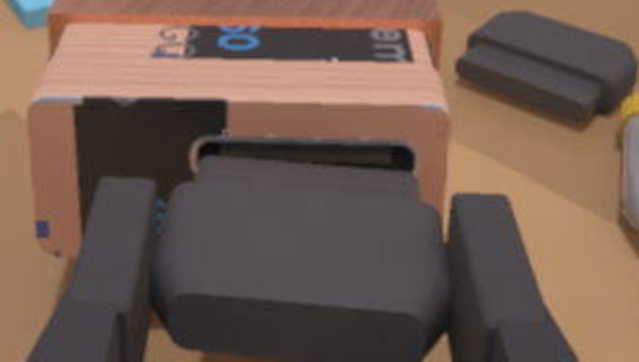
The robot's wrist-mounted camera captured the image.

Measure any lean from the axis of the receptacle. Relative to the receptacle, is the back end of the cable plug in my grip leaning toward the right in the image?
No
